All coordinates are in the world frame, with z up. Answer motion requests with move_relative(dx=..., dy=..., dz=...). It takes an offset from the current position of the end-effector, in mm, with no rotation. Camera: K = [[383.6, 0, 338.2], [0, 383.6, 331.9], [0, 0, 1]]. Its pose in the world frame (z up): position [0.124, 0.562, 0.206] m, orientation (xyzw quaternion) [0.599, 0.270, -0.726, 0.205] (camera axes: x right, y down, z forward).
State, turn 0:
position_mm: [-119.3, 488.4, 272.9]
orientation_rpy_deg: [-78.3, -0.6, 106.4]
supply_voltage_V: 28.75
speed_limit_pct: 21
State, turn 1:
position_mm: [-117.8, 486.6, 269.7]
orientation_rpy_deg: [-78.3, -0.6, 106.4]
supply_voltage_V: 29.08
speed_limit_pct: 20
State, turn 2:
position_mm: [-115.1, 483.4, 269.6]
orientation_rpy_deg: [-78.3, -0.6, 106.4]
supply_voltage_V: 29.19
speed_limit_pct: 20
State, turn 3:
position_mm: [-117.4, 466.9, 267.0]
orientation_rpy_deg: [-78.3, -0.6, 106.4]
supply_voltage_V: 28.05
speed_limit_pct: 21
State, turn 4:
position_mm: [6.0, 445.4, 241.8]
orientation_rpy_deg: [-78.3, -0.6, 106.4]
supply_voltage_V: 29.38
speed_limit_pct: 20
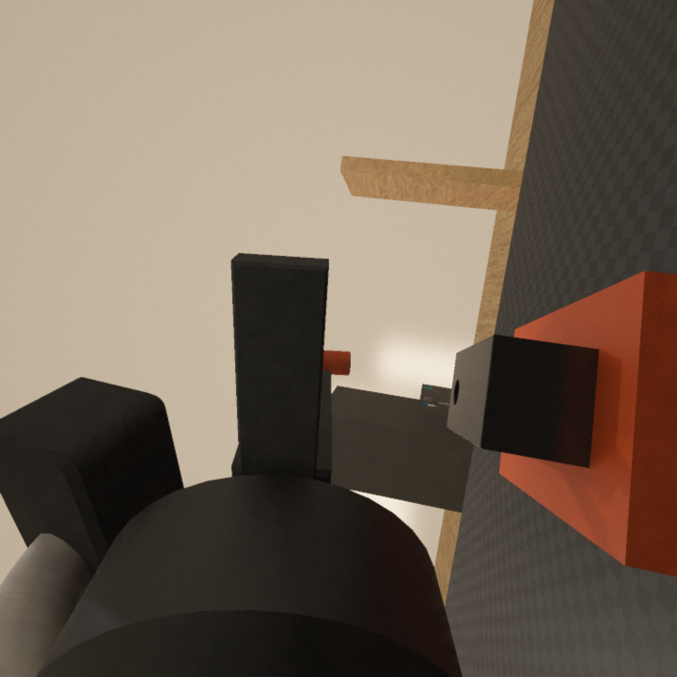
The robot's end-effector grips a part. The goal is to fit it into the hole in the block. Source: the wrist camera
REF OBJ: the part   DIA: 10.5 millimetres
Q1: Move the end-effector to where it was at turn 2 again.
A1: move_relative(dx=-121.1, dy=38.0, dz=27.8)

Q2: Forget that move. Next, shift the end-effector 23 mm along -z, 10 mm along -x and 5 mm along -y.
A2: move_relative(dx=-10.0, dy=-5.0, dz=-23.0)
